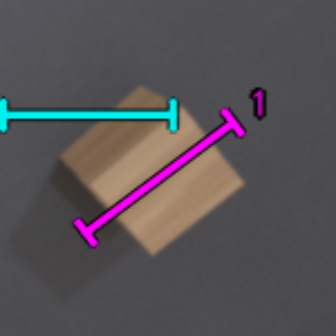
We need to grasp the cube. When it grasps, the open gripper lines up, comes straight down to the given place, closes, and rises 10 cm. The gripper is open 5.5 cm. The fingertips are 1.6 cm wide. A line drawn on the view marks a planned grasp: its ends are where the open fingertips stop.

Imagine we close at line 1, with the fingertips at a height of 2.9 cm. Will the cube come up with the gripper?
Yes.
